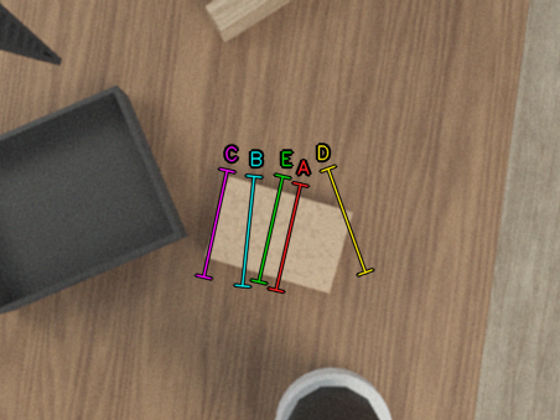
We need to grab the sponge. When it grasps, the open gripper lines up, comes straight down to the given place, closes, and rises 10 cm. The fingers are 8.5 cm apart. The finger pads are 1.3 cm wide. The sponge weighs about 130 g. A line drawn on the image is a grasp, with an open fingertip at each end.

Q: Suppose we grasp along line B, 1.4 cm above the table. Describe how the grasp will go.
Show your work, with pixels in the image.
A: Open fingertips: [242, 285] and [254, 176]
Way in: clear.
The fingers overlap it by 1.3 cm from their tips.
Width at the pads: 6.5 cm
Once gripped, the pads press on it about 10° from head-on.
Weight: about 130 g
Center of mass: [279, 235], 2.5 cm horizontally from the middle of where it's gripped
The pads can hold that.
Answer: It's held firmly, and lifts cleanly.
